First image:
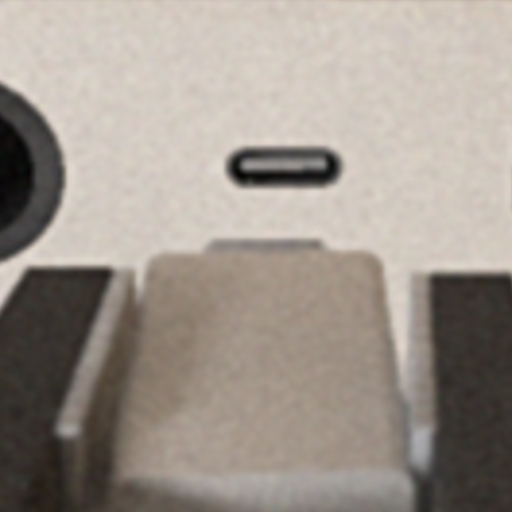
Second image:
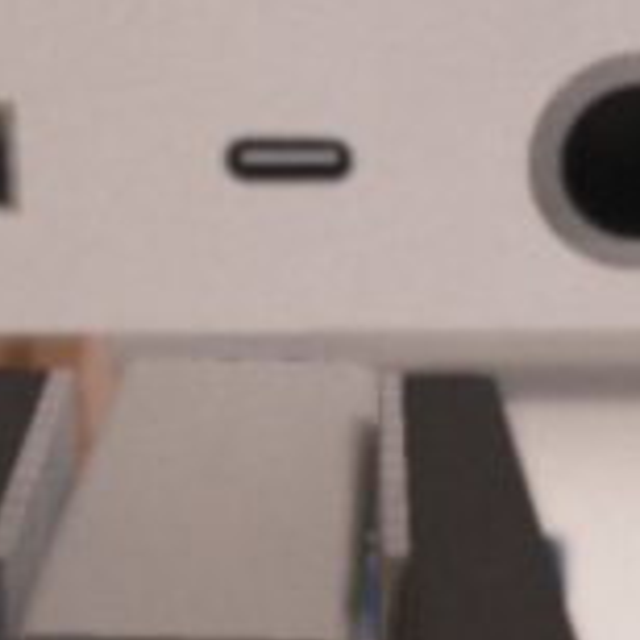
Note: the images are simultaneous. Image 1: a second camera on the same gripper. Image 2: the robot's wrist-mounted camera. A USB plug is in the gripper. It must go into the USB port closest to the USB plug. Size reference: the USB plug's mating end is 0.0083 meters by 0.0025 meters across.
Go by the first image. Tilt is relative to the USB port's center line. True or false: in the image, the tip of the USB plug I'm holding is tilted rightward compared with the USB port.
False

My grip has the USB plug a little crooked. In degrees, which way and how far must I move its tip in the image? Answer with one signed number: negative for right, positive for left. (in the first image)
-2°

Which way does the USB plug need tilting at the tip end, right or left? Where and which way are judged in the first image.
Right

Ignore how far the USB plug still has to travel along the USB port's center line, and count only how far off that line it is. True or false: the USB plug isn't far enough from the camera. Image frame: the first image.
True

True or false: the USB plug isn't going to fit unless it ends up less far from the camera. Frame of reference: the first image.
False

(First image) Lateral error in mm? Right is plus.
-1 mm
